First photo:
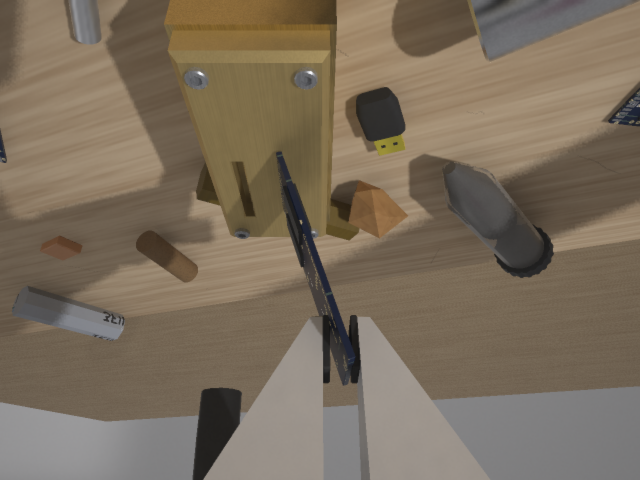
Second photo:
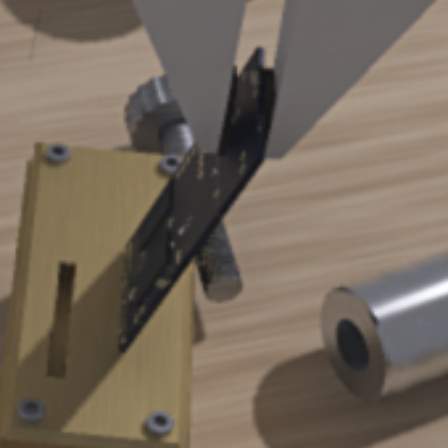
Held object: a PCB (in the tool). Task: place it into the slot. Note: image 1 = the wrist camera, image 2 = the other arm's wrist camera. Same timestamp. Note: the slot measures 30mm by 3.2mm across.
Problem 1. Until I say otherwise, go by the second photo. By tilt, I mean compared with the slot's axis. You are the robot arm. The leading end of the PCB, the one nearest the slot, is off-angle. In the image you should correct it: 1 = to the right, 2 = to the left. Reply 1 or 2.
1
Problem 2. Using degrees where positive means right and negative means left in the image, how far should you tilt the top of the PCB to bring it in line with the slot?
-18°
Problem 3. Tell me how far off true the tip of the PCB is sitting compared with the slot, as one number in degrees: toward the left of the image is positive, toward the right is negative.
18°
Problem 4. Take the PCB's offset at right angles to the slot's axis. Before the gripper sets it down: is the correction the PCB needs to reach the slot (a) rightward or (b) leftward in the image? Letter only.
b
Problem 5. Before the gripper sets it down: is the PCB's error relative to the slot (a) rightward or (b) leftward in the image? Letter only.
a
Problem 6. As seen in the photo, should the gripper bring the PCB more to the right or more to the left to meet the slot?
It should bring it more to the left.
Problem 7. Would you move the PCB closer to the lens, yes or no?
Yes
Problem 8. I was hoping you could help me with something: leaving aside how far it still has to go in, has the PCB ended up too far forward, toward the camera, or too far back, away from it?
back
